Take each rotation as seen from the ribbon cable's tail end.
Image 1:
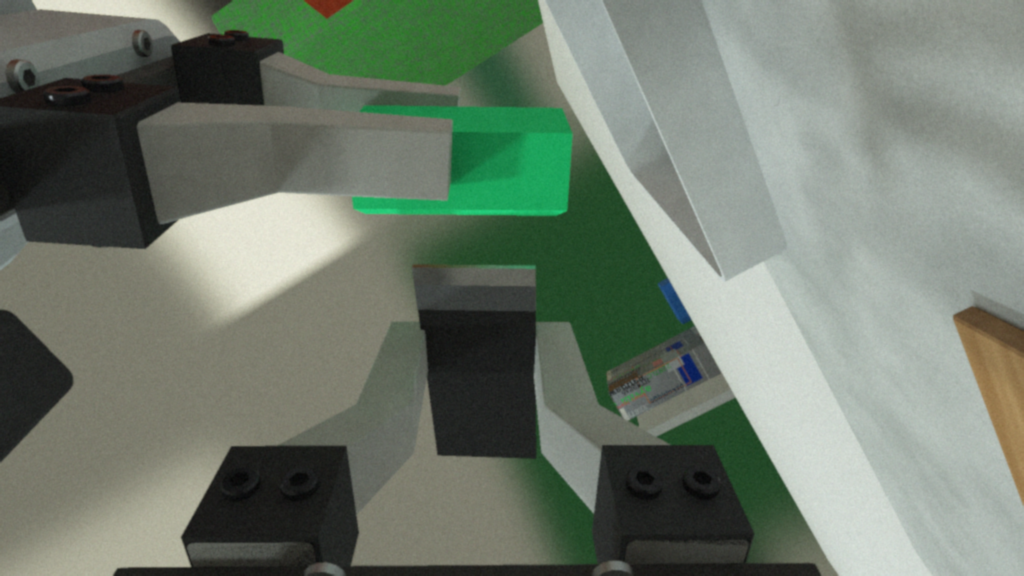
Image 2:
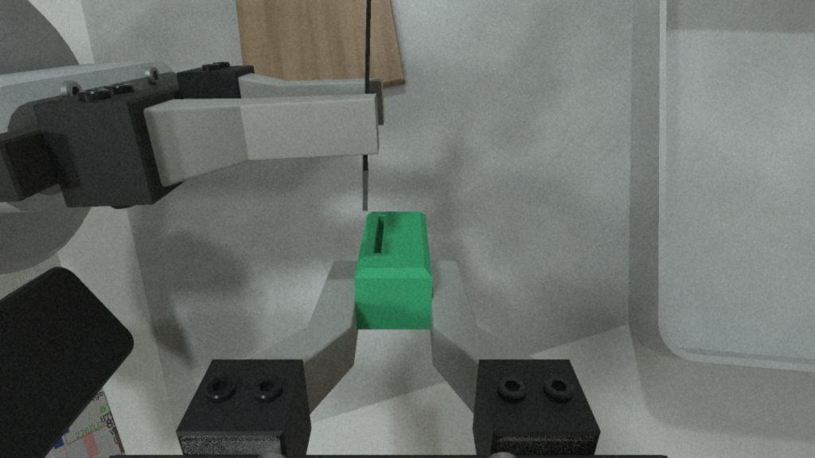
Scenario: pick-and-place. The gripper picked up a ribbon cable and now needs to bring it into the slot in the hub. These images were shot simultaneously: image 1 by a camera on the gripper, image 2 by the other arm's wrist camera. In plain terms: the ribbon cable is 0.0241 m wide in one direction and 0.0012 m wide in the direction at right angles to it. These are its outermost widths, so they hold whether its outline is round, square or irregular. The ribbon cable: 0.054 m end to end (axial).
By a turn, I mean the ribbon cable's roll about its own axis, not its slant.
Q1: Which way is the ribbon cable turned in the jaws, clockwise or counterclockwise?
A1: Counterclockwise
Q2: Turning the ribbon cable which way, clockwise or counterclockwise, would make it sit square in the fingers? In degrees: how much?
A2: 5 degrees clockwise
